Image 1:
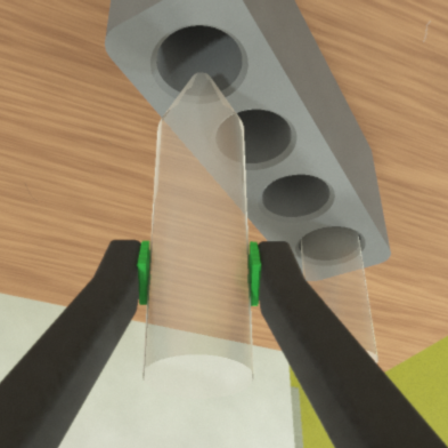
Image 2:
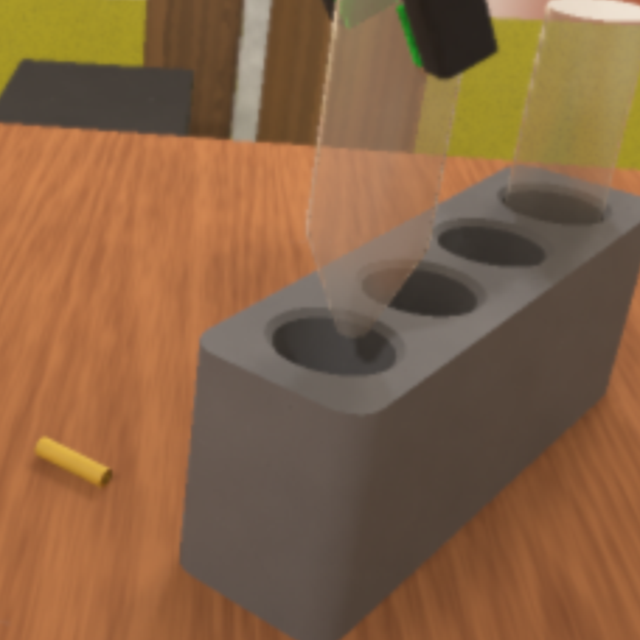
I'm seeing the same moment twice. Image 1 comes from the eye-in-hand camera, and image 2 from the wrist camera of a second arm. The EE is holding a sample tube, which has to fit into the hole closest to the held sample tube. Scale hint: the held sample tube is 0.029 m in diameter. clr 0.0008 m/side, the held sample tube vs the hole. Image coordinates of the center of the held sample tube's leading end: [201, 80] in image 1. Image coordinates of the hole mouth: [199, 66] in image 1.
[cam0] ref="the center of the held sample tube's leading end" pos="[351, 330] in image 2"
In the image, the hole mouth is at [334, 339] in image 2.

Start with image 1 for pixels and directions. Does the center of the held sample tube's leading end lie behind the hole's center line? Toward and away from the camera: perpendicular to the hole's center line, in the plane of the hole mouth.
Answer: yes
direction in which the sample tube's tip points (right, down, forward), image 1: [0.02, -0.84, 0.54]
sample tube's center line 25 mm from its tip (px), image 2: [366, 240]
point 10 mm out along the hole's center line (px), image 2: [339, 304]
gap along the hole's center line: 1.7 mm
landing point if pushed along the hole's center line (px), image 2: [350, 336]
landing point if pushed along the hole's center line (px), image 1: [201, 77]
